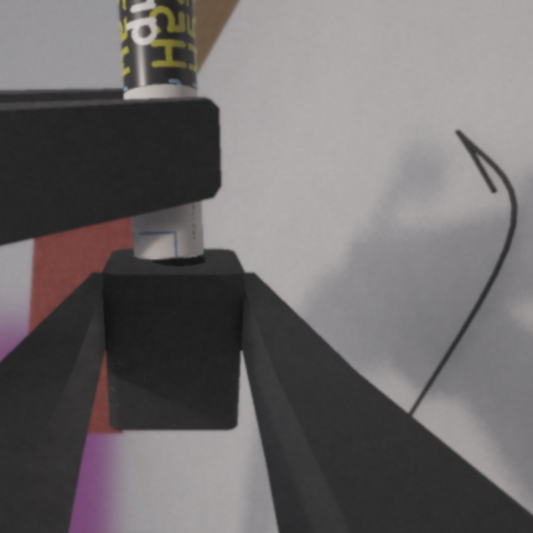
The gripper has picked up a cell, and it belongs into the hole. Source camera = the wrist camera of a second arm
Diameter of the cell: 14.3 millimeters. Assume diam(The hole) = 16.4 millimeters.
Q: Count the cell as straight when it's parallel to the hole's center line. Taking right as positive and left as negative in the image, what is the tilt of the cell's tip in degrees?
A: 3°

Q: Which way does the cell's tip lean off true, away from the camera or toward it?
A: Toward

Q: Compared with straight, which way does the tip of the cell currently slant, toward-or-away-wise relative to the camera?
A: Toward the camera

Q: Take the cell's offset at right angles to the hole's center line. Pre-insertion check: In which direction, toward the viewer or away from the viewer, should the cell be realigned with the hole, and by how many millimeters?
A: Away from the viewer, 49 mm

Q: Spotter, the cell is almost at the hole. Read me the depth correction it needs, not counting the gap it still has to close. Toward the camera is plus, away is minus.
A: -49 mm

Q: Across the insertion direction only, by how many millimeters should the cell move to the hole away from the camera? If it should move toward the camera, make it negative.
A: +49 mm

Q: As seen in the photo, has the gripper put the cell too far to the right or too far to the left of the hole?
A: It has put it too far to the left.

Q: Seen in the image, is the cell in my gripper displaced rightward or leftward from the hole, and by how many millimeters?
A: Leftward, 2 mm

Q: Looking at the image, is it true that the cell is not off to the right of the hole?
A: Yes
